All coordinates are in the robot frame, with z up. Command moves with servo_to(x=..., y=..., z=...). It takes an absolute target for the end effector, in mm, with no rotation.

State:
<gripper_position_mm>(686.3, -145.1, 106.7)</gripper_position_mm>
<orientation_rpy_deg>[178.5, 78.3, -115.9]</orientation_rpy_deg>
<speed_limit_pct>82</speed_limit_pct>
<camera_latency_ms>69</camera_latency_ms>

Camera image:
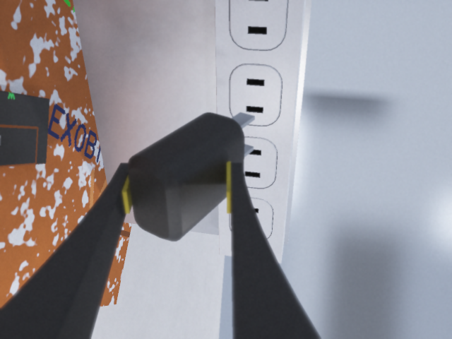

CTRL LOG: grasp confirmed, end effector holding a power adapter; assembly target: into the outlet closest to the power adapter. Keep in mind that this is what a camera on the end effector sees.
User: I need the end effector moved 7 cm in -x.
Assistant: servo_to(x=616.3, y=-145.1, z=106.7)
